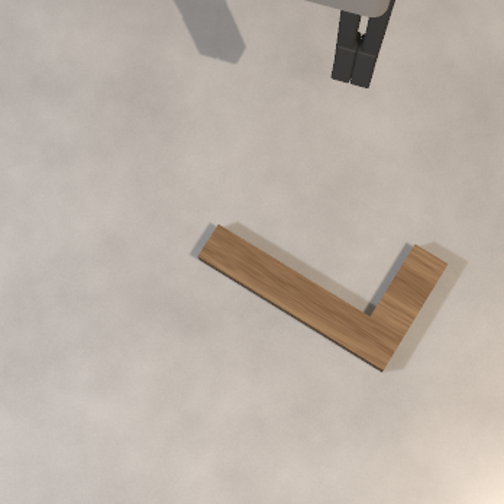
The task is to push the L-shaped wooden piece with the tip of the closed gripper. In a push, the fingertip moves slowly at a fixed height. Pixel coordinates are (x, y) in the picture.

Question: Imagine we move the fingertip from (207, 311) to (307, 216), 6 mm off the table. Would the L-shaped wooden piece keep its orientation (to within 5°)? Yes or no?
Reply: No
